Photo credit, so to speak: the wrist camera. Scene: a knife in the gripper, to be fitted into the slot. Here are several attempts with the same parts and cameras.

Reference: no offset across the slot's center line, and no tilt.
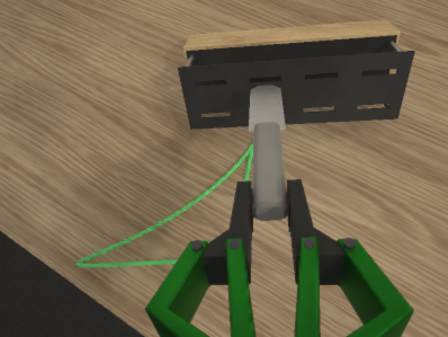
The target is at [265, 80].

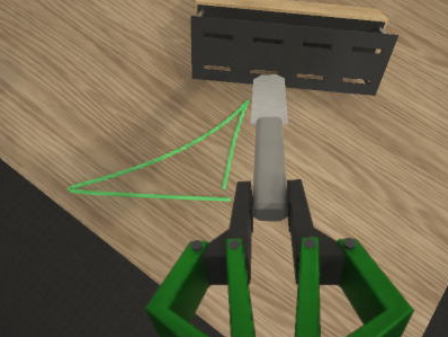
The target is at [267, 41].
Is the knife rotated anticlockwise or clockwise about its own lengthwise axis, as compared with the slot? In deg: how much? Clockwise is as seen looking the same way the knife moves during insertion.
8 deg anticlockwise
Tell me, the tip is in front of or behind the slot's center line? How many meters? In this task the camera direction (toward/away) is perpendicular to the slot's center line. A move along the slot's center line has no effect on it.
0.006 m behind
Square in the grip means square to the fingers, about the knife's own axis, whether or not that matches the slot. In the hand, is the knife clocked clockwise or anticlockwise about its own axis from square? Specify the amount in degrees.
1 deg clockwise
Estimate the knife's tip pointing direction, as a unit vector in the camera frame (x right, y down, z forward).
[0.07, -0.67, 0.74]

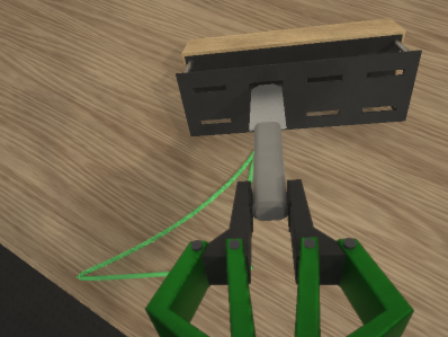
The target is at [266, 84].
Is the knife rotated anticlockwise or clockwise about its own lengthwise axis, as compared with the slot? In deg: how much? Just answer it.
0 deg
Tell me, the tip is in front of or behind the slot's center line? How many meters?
0.000 m
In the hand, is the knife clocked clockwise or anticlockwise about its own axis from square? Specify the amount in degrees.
2 deg anticlockwise
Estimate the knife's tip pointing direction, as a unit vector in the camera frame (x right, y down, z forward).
[0.06, -0.62, 0.78]

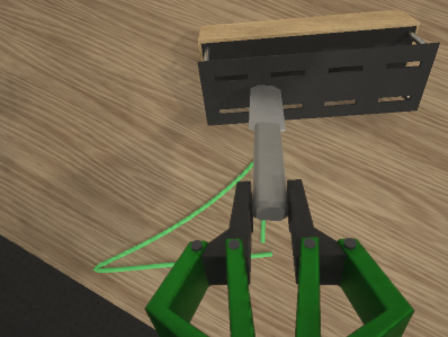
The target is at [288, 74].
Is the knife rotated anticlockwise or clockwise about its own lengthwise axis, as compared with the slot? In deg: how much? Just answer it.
6 deg clockwise
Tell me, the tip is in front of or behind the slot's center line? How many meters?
0.001 m behind
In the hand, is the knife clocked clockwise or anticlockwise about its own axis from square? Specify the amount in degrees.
7 deg clockwise
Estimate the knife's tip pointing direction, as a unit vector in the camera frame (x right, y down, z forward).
[0.05, -0.62, 0.78]

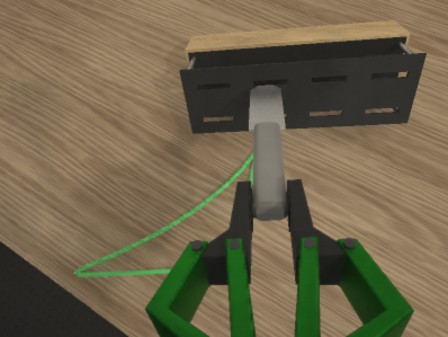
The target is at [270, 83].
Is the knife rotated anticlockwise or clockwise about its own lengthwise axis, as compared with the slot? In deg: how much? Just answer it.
0 deg
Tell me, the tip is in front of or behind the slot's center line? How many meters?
0.002 m behind
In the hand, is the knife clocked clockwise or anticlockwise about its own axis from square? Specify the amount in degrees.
0 deg
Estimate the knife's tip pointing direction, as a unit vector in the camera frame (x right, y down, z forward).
[0.05, -0.62, 0.78]

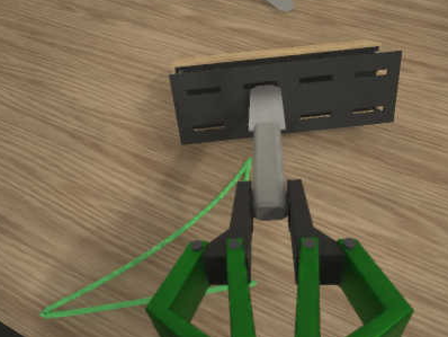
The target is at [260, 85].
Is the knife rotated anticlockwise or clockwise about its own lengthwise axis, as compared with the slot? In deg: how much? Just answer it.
0 deg
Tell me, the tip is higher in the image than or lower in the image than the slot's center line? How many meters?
0.000 m
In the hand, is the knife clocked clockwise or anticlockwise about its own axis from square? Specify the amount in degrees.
0 deg
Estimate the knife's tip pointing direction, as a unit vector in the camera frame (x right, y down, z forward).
[0.05, -0.62, 0.78]
